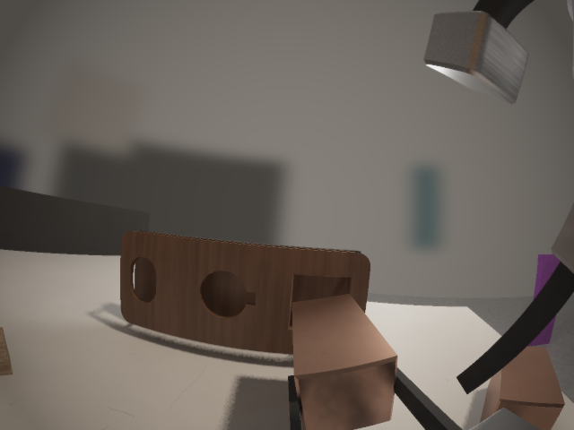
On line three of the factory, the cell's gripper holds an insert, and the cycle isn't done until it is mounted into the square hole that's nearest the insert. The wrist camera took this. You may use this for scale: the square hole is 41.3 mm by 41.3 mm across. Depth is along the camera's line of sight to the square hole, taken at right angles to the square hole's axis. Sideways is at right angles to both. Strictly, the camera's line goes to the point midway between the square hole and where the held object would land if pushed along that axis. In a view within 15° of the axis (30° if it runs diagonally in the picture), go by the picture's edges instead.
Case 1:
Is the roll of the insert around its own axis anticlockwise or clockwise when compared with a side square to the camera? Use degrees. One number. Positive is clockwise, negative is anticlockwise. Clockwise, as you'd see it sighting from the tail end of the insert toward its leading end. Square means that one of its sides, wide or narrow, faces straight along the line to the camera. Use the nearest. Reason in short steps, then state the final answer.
Across its leading end, its midline runs from (297, 326) to (349, 318)
Square to the camera, that would run from (298, 330) to (348, 314)
So it's rolled about 10° clockwise
Answer: 10
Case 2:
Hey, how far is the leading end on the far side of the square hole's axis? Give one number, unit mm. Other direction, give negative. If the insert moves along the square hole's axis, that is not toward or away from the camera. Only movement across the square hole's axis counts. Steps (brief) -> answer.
Leading end at (323, 323), square hole at (319, 304)
Gap along the axis ≈ 21.6 mm
Pushed straight in, it lands at (319, 313)
Its miss has a component of 8.1 px further from the camera
Scale that way ≈ 1.27 px/mm
Offset = 8.1 / 1.27 = 6.4 mm
Answer: 6.4
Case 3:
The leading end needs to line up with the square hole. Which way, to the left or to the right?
Right
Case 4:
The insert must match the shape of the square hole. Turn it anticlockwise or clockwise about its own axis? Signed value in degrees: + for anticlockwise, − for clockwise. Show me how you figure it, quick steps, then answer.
Across its leading end, its midline runs from (297, 326) to (349, 318)
Matched to the square hole, that would run from (297, 322) to (348, 323)
So it's rolled about 12° anticlockwise
Answer: -12
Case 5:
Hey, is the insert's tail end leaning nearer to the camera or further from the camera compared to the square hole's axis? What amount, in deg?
Further, 5 deg
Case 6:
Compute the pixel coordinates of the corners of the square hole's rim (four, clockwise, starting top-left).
(293, 274), (350, 277), (344, 330), (289, 328)
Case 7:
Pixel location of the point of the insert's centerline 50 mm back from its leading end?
(337, 367)
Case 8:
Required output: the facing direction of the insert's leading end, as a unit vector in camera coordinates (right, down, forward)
[0.01, 0.01, 1.00]
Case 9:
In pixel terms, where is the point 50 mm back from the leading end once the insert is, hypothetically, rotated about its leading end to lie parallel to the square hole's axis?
(338, 359)
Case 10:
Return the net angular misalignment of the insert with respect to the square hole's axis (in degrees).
5 deg
